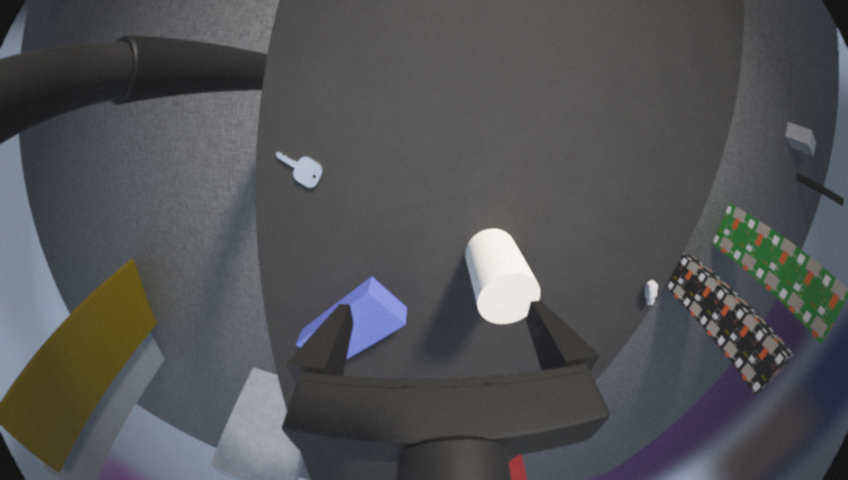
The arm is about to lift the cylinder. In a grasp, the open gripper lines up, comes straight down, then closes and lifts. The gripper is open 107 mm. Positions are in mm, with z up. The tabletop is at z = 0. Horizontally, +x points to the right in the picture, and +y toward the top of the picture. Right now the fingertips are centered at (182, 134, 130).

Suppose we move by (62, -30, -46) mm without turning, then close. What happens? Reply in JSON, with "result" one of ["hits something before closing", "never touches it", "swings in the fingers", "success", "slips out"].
{"result": "never touches it"}

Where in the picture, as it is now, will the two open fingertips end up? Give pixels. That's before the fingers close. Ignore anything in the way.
(448, 304) and (571, 297)
